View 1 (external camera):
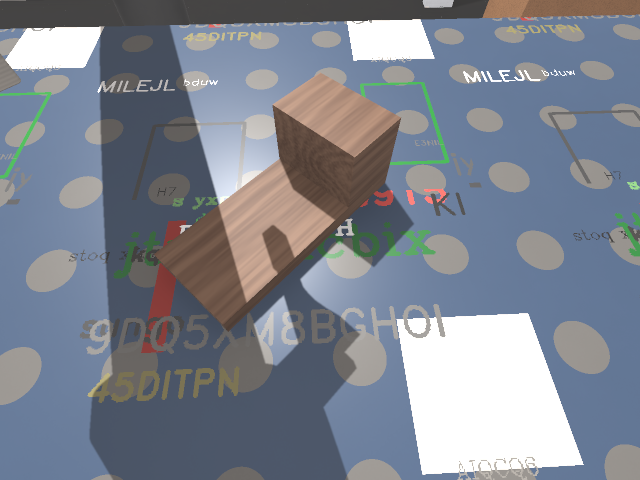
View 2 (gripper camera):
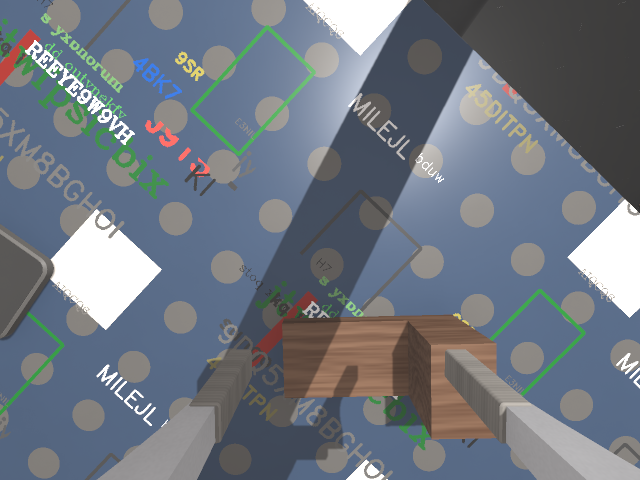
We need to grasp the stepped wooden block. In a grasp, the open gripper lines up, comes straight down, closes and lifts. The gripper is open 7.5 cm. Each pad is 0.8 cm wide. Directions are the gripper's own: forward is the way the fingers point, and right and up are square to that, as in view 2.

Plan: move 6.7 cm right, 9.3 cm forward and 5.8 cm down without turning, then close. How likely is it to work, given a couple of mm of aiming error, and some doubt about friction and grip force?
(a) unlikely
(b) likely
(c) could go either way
b
